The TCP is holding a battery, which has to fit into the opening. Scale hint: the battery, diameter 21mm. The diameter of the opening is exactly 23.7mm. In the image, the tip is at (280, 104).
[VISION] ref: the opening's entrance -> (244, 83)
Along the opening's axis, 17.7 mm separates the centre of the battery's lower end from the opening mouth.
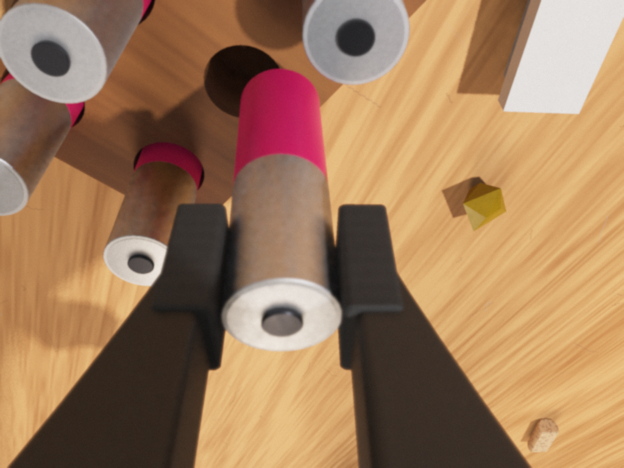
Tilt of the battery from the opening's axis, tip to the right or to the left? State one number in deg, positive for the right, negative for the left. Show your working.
Tip at (280, 104)
50 mm back along its center line: (281, 237)
If it were straight, that would be at (272, 234)
The difference has a component of 9.6 px to the right
At about 5.02 px/mm, that's 9.6 / 5.02 = 1.9 mm
Its back end leans asin(1.9 / 50) = 2° that way, so its tip points to the left
Answer: -2
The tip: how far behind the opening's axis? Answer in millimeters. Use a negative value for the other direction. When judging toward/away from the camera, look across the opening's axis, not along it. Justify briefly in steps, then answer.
Tip at (280, 104), opening at (244, 83)
Gap along the axis ≈ 17.7 mm
Pushed straight in, it lands at (282, 73)
Its miss has a component of 16.2 px toward the viewer
Scale that way ≈ 3.12 px/mm
Offset = 16.2 / 3.12 = 5.2 mm
Answer: -5.2
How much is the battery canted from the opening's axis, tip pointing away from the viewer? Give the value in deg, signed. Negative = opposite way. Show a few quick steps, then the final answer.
If it were straight, the battery would be seen about 30° from end-on
It's seen about 31° from end-on
Its back end leans 31 - 30 = 1° away from the viewer, so its tip points toward the viewer
Answer: -1
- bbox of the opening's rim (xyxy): [203, 45, 283, 118]
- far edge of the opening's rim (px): (240, 118)
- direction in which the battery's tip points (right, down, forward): [-0.05, -0.71, 0.71]
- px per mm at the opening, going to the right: 3.4
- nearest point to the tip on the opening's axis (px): (238, 115)
